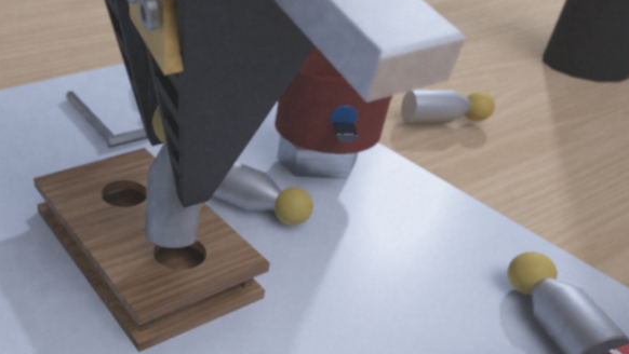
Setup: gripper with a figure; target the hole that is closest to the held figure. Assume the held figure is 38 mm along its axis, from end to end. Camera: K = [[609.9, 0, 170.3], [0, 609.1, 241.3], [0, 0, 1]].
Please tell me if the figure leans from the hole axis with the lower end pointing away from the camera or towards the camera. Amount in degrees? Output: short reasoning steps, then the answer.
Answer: If it were straight, the figure would be seen about 52° from end-on
It's seen about 65° from end-on
Its top leans 65 - 52 = 13° away from the camera, so its lower end points towards the camera
Answer: towards, 13°
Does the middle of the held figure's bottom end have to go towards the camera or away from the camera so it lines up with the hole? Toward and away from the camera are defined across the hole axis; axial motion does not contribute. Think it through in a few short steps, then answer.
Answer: Lower end at [170, 237], hole at [179, 252]
Gap along the axis ≈ 7.8 mm
Pushed straight in, it lands at [170, 259]
Its miss has a component of 7.4 px towards the camera
Scale that way ≈ 2.31 px/mm
Offset = 7.4 / 2.31 = 3.2 mm
Answer: away
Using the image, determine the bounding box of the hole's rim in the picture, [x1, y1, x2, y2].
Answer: [153, 235, 206, 269]
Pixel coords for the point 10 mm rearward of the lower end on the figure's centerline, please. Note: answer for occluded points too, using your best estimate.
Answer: [173, 202]
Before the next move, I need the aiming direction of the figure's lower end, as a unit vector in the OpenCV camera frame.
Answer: [-0.06, 0.90, 0.43]
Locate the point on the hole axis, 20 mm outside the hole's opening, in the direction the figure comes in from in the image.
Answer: [182, 193]
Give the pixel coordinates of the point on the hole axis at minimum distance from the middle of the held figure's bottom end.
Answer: [180, 230]
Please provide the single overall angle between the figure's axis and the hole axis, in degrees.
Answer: 13°
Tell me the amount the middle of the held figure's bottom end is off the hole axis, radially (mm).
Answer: 4.2 mm
